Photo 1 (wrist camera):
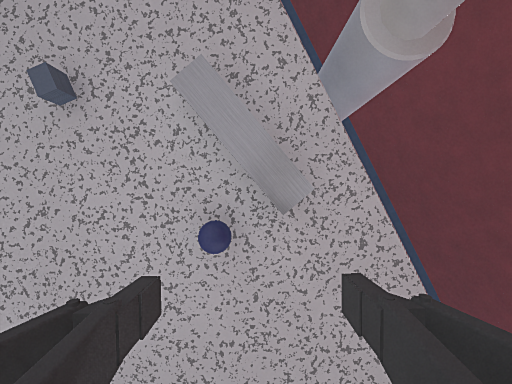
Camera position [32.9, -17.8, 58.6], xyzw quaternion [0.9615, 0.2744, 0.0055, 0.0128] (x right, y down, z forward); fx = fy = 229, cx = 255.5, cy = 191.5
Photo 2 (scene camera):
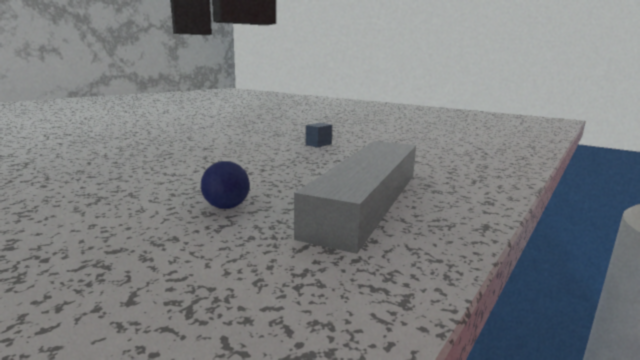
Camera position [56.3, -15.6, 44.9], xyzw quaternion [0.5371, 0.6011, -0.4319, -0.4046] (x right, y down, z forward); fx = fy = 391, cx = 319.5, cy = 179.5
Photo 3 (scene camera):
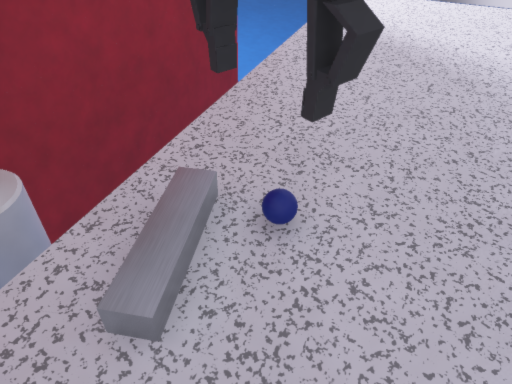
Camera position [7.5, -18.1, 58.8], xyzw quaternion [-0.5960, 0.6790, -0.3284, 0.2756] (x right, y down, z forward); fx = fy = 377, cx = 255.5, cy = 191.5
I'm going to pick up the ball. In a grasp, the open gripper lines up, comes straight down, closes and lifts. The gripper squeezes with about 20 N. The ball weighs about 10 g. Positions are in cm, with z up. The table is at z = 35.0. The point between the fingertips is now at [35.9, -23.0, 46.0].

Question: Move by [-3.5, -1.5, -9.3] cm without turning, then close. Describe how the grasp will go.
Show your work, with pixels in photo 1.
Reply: Open fingertips: [161, 242] and [265, 241]
Their height above the table: 1.7 cm
Way in: clear.
The fingers overlap it by 1.5 cm from their tips.
Width at the pads: 3.1 cm
Once gripped, the pads press on it about 10° from head-on.
Weight: about 10 g
Center of mass: [215, 236], 0.4 cm horizontally from the middle of where it's gripped
The pads can hold that.
Answer: It's held firmly, and lifts cleanly.
